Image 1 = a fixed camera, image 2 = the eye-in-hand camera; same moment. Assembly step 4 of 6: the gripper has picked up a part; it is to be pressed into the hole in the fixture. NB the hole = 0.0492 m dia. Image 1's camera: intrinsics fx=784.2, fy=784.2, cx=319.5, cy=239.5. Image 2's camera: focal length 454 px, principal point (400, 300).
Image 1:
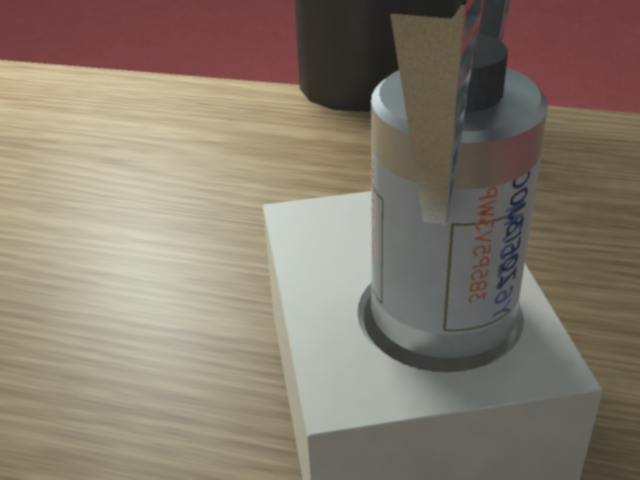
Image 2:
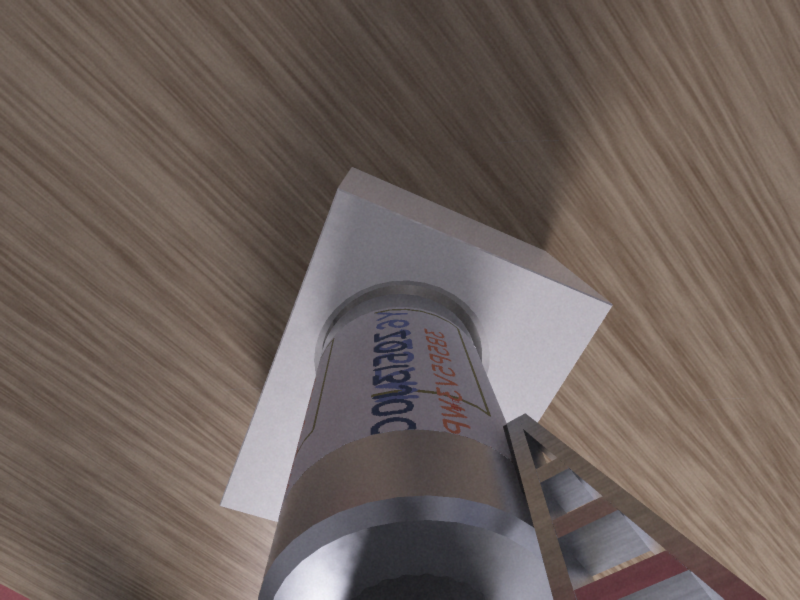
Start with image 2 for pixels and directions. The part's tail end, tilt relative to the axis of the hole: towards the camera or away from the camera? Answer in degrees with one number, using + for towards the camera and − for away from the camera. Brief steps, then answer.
Leading end at (398, 362)
50 mm back along its center line: (407, 487)
If it were straight, that would be at (407, 487)
The difference has a component of 0.0 px away from the camera
At about 3.92 px/mm, that's 0.0 / 3.92 = 0.0 mm
Its tail end leans asin(0.0 / 50) = 0° that way
So: 0
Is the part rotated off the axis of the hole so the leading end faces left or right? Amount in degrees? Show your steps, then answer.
Leading end at (398, 362)
50 mm back along its center line: (407, 487)
If it were straight, that would be at (407, 487)
The difference has a component of 0.0 px right
At about 5.04 px/mm, that's 0.0 / 5.04 = 0.0 mm
Its tail end leans asin(0.0 / 50) = 0° that way
So: 0°
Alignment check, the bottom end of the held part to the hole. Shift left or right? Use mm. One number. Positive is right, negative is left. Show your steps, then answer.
Leading end at (398, 362), hole at (402, 363)
Gap along the axis ≈ 0.2 mm
Pushed straight in, it lands at (398, 362)
Its miss has a component of 3.8 px left
Scale that way ≈ 3.32 px/mm
Offset = 3.8 / 3.32 = 1.1 mm
So: 1.1
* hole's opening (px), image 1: (439, 312)
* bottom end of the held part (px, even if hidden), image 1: (442, 311)
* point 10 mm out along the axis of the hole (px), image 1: (441, 288)
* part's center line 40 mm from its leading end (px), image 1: (450, 208)
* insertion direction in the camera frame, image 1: [0.04, 0.80, 0.60]
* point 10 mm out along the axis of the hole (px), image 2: (404, 381)
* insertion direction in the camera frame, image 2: [-0.04, -0.37, 0.93]
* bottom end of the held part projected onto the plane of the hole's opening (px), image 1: (442, 311)
